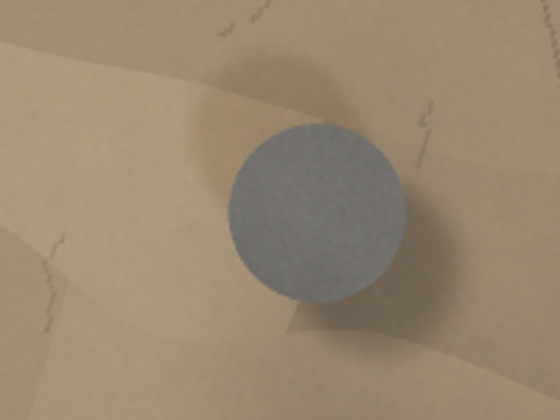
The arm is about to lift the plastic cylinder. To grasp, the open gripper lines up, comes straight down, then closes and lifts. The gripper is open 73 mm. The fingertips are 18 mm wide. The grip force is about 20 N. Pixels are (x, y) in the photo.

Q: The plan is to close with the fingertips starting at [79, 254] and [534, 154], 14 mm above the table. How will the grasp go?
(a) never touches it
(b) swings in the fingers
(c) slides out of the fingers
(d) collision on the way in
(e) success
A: e
